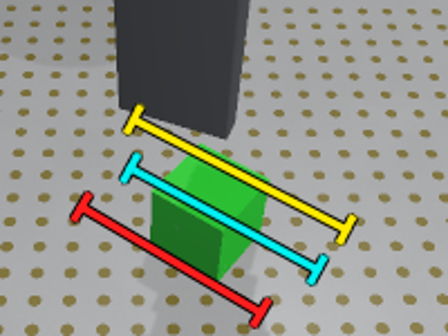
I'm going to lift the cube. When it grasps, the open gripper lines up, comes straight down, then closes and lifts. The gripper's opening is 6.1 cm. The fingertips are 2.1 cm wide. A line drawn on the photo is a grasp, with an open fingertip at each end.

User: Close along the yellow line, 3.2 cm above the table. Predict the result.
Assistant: The fingers miss it, and close on air.
